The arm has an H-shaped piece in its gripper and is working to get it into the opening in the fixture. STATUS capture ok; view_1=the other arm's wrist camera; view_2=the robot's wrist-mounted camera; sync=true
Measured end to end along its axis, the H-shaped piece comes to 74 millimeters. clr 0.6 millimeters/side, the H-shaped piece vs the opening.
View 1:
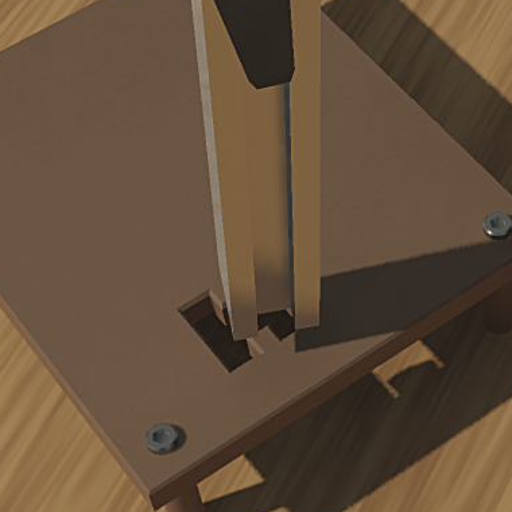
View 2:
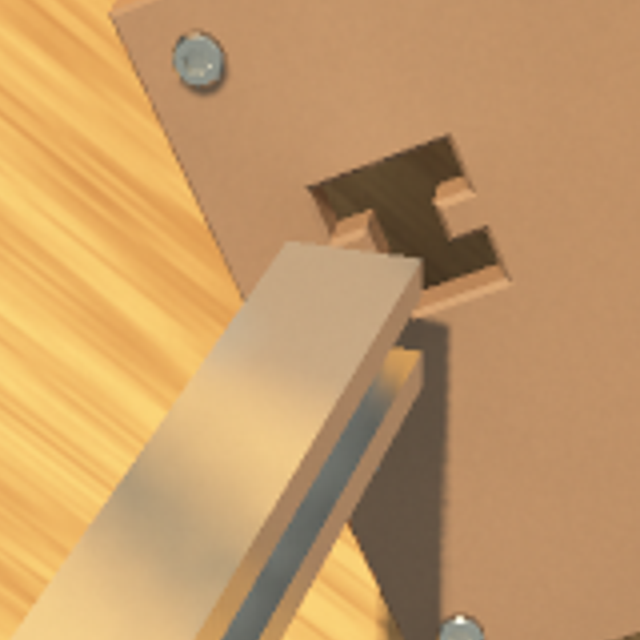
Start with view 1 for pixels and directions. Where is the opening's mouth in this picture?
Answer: (244, 314)
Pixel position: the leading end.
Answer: (269, 297)
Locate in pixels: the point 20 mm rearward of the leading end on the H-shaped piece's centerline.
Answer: (264, 219)
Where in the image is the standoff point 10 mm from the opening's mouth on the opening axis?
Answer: (234, 270)
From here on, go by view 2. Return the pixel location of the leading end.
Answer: (357, 312)
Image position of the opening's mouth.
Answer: (407, 237)
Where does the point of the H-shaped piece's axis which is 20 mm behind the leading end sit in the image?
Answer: (281, 434)
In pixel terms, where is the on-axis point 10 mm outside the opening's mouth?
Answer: (393, 286)
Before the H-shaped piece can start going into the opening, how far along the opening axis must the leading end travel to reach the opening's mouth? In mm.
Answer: 7.2 mm
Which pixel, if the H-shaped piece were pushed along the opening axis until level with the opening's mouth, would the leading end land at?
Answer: (368, 276)
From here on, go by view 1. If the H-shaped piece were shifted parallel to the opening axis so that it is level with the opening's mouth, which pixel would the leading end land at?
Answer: (275, 328)
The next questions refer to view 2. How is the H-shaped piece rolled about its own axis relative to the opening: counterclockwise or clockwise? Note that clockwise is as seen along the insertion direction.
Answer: Clockwise
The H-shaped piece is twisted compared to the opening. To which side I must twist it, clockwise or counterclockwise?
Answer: Counterclockwise
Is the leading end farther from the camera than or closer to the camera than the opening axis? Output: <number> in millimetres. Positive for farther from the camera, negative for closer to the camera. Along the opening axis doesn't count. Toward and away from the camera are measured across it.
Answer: 4.3
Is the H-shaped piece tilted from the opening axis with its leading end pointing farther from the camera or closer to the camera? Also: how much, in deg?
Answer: 6.2° closer
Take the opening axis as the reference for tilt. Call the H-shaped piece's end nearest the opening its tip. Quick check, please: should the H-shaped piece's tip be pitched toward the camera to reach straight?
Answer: No
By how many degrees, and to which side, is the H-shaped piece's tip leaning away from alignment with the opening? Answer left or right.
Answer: 7.4 degrees, right
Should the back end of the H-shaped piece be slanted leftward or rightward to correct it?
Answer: It should be slanted rightward.
